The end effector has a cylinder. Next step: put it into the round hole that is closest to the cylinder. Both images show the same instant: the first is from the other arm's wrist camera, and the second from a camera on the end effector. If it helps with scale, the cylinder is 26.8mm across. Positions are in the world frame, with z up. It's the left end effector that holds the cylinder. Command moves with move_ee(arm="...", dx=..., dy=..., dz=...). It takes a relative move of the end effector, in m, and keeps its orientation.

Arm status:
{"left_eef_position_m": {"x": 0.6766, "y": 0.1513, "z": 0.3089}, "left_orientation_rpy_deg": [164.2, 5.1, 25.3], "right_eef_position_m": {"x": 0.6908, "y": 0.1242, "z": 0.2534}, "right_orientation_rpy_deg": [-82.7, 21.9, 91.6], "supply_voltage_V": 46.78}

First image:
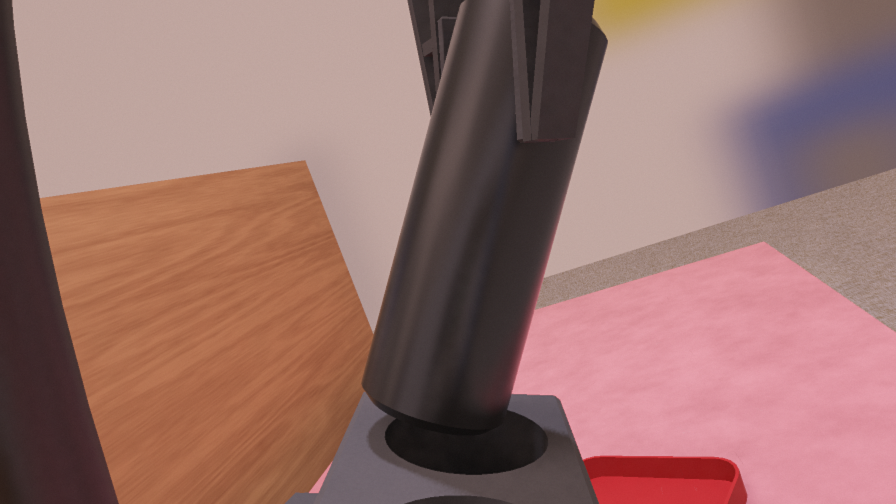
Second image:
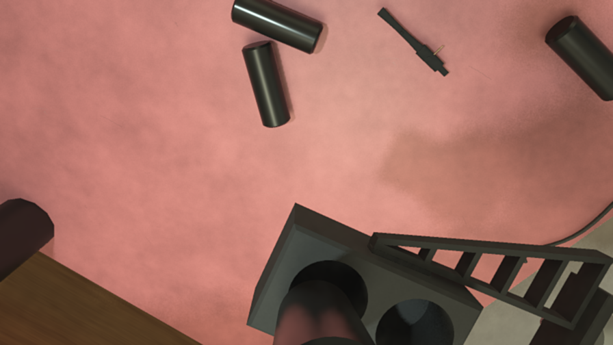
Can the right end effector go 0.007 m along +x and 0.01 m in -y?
move_ee(arm="right", dx=0.0070, dy=-0.0100, dz=0.0000)

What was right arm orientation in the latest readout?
[-82.7, 21.9, 91.6]
